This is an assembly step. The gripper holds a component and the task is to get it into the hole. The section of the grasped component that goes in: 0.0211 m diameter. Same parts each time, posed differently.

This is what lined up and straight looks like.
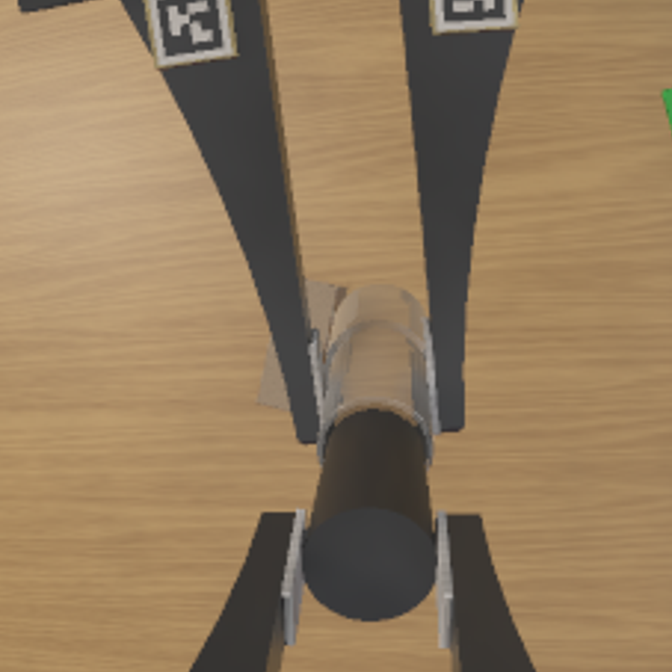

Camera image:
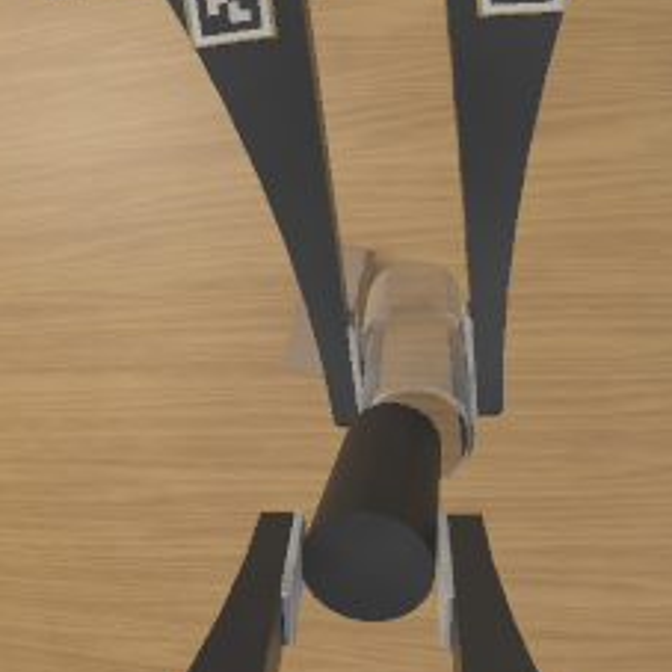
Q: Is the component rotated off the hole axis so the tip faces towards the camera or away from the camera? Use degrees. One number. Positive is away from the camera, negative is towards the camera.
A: 0
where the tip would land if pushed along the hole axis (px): x=393, y=443

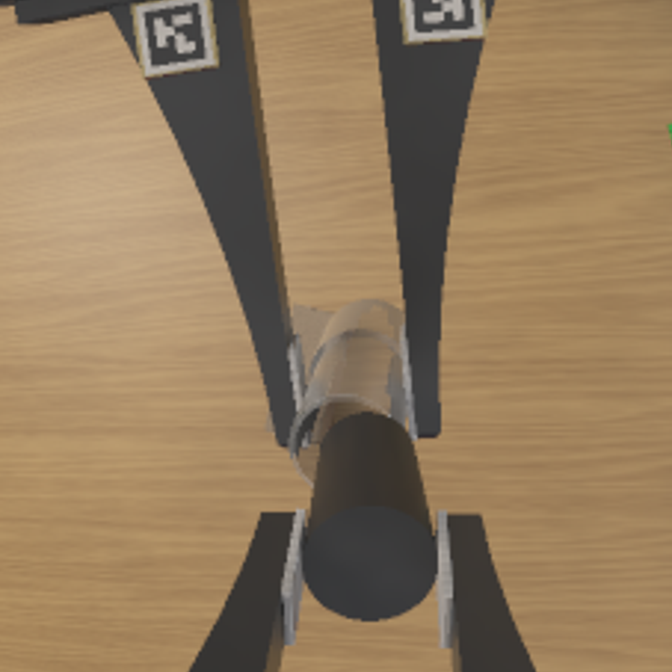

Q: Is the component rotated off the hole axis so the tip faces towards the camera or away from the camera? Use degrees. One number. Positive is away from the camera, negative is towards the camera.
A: -1
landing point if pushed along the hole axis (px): x=368, y=449

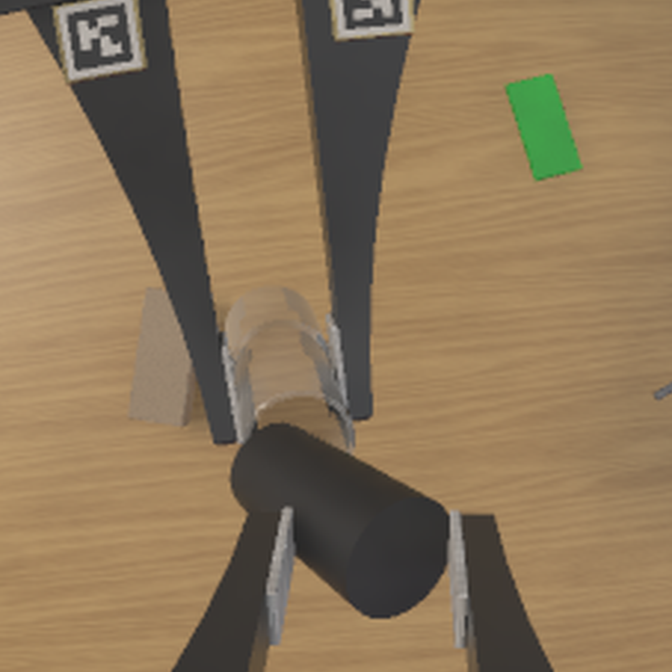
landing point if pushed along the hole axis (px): x=268, y=442

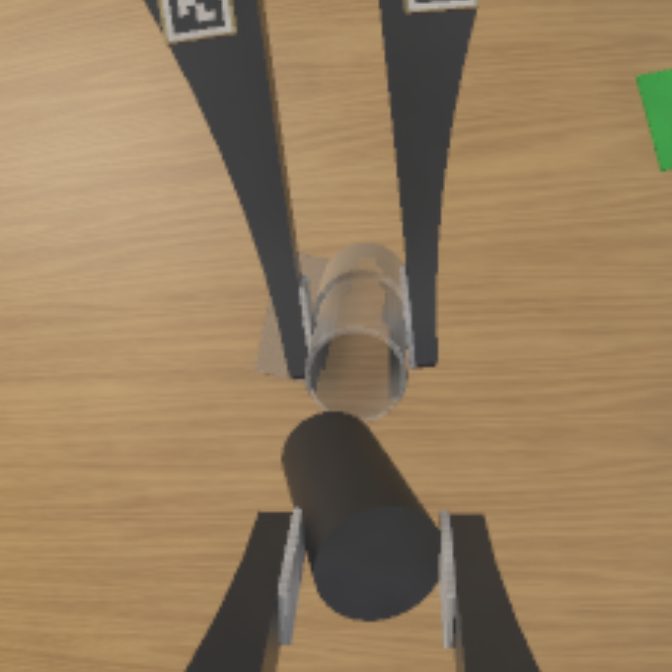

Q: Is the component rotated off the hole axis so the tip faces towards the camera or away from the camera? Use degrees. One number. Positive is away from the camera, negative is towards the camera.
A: +2
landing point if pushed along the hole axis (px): x=338, y=395

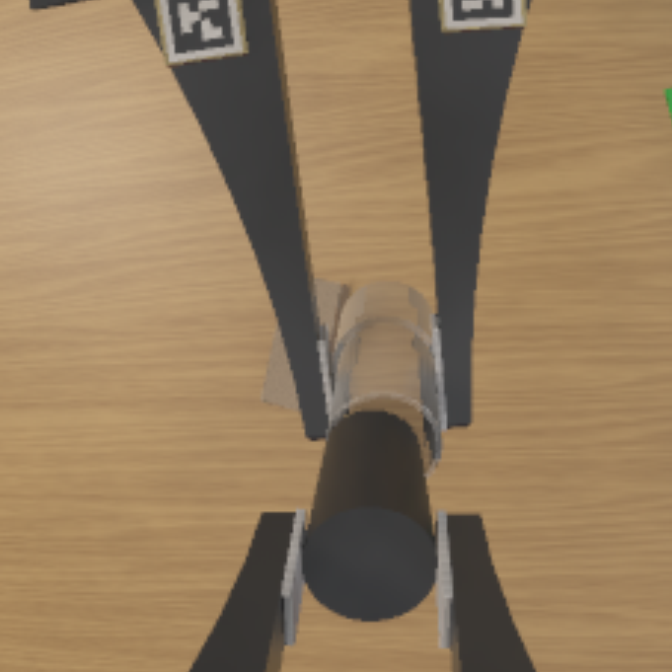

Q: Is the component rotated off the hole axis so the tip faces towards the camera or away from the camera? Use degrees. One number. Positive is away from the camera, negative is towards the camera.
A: 0
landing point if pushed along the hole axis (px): x=373, y=448

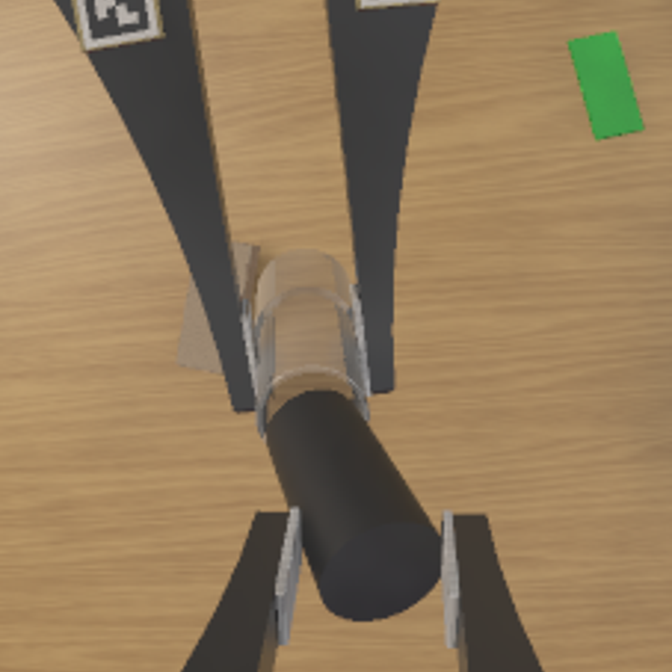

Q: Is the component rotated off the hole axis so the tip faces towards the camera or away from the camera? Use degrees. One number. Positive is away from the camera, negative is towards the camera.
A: -8
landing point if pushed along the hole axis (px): x=311, y=407

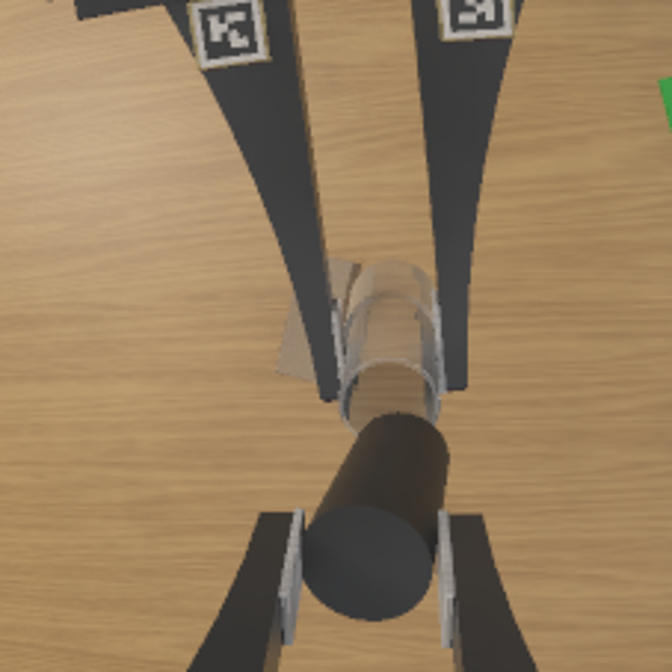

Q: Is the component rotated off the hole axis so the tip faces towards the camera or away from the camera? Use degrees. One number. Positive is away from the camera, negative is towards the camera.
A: +2
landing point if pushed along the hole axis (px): x=402, y=395
